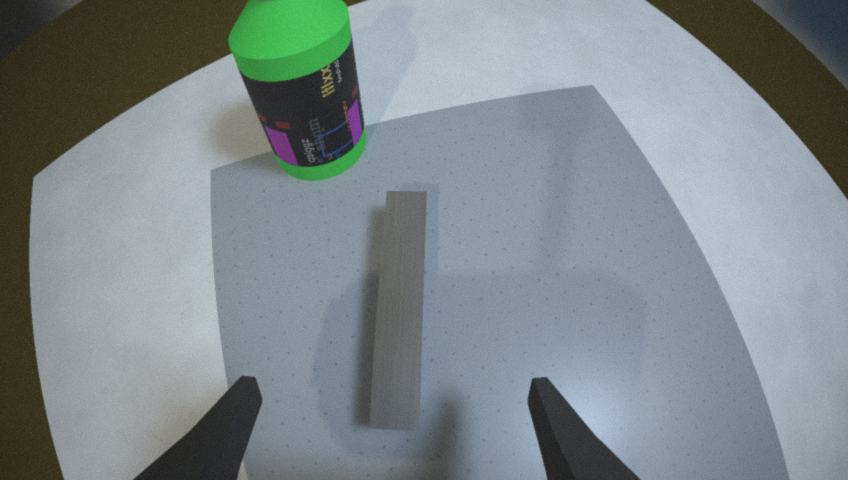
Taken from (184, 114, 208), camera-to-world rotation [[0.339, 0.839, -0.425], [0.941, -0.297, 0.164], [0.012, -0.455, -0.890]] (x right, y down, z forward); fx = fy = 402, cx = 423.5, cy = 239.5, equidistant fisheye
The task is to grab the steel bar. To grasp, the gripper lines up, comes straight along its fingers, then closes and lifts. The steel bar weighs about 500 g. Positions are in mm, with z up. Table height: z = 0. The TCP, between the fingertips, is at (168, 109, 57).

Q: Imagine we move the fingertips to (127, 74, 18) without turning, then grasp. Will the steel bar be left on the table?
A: Yes.

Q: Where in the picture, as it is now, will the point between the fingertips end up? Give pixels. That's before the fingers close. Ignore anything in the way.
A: (304, 341)

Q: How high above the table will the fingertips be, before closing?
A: 18 mm
